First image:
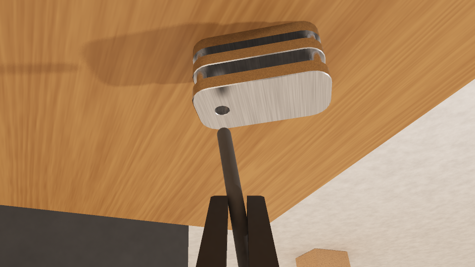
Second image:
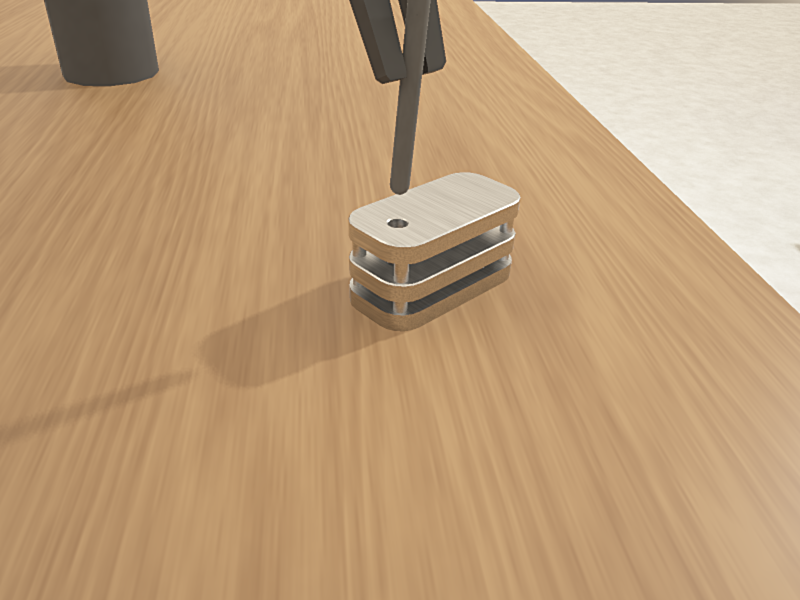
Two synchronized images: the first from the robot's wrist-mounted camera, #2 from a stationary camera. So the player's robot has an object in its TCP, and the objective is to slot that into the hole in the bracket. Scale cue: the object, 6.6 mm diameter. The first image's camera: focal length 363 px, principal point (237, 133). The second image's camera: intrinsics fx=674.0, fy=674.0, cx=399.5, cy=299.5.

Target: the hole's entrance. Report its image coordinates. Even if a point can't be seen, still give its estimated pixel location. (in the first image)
(222, 110)
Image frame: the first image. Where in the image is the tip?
(223, 128)
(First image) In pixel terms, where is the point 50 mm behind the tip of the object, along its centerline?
(240, 229)
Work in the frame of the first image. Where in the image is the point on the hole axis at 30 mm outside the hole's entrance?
(224, 163)
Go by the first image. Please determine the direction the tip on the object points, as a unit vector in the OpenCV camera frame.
[-0.16, -0.80, 0.58]
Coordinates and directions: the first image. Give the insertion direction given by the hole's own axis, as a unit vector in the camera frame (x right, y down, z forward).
[-0.06, -0.82, 0.57]
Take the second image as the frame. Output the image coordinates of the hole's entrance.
(397, 222)
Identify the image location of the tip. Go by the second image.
(398, 193)
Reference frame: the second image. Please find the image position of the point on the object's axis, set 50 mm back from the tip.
(415, 34)
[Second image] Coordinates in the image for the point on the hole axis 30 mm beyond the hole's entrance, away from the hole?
(400, 138)
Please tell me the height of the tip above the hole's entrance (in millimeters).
11 mm
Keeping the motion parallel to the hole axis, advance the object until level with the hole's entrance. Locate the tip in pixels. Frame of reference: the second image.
(397, 223)
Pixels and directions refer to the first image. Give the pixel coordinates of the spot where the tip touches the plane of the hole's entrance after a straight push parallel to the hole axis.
(222, 111)
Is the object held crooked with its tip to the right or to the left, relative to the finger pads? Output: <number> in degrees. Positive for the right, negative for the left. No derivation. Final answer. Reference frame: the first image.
-9.3
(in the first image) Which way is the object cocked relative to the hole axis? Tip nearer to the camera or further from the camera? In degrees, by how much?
Further, 1.4°
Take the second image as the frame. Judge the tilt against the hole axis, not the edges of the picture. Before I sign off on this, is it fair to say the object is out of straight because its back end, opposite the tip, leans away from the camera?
Yes
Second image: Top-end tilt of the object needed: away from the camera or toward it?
The top end needs tilting 4.4° toward the camera.
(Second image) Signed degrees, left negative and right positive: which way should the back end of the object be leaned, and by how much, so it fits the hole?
-4.2°
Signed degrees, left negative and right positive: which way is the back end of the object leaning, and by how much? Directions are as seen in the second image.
+4.2°
